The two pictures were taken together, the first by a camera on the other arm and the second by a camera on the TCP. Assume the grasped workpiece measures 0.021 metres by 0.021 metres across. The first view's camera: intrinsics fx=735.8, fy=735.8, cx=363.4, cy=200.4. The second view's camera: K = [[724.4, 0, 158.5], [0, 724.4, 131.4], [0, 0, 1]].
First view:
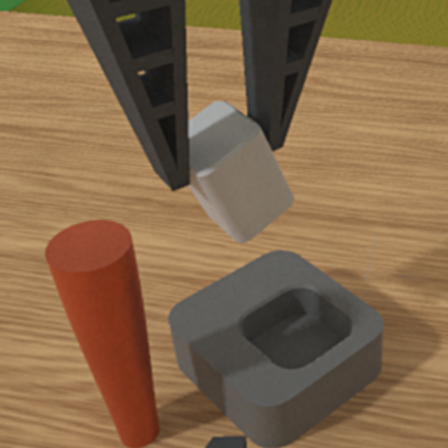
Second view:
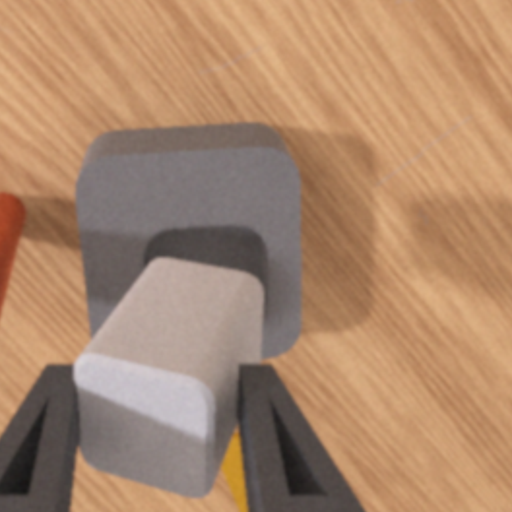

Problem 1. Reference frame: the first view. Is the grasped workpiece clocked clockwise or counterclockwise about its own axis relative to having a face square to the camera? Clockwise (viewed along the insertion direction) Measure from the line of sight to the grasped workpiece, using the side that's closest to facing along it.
counterclockwise

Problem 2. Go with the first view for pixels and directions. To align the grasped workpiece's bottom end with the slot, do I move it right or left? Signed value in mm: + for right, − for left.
10

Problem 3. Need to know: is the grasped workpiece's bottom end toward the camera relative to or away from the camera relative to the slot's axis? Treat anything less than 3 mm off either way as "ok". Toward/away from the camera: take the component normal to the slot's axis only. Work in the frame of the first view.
away

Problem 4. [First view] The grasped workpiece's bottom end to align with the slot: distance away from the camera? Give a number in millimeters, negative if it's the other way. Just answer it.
-12

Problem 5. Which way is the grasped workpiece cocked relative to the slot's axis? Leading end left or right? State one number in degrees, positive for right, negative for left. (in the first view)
16.0

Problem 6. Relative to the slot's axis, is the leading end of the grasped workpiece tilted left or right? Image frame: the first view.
right

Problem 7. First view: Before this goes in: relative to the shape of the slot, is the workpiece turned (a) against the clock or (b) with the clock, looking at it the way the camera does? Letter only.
b

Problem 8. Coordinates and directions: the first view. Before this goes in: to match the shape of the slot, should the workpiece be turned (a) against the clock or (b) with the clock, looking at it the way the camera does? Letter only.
a

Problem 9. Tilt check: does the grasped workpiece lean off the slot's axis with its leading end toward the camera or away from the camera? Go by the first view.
away

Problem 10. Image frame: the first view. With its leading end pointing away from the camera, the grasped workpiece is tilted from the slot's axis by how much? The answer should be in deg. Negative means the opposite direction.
12.9

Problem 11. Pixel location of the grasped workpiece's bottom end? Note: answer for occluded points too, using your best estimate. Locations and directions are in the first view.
x=251, y=206

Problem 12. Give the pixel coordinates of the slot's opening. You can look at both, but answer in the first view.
x=296, y=324

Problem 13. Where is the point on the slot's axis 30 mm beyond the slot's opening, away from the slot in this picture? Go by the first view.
x=291, y=248

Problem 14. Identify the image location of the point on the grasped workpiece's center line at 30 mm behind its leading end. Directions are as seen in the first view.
x=210, y=135

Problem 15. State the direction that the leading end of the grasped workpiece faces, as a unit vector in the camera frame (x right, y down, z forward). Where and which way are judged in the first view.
[0.23, 0.61, 0.75]

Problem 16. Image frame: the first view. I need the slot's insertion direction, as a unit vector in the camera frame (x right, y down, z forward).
[-0.01, 0.81, 0.58]

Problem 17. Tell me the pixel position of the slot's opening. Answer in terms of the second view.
x=207, y=285

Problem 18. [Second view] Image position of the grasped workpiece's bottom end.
x=205, y=314

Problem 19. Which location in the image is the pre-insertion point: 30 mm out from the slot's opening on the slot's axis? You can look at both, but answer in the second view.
x=215, y=363

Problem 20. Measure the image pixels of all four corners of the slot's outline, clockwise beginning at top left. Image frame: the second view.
x=141, y=232, x=267, y=225, x=270, y=335, x=149, y=341

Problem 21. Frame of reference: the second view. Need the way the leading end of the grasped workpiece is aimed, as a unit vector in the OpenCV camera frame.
[0.36, -0.32, 0.88]

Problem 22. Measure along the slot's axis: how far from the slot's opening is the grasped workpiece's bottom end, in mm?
37 mm

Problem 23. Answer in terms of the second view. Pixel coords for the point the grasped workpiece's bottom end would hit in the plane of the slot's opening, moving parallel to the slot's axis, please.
x=196, y=225

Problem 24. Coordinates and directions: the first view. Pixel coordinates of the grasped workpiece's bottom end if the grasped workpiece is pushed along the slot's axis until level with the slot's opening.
x=261, y=301

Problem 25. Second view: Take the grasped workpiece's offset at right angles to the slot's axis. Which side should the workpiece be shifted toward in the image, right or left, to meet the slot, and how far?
Right, 1 mm

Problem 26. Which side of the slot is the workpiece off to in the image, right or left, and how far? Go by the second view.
Left, 1 mm
